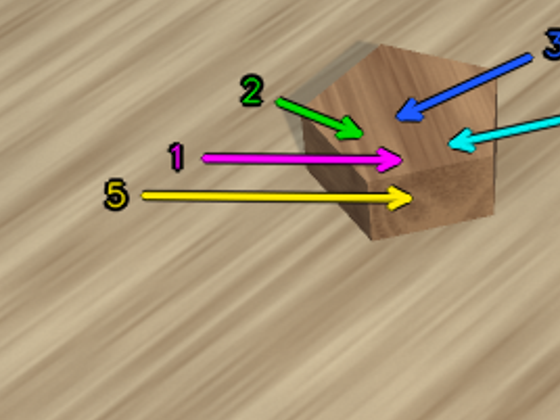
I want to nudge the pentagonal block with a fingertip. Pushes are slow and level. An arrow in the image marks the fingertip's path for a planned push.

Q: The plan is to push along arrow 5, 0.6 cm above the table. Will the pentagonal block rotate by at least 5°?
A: Yes
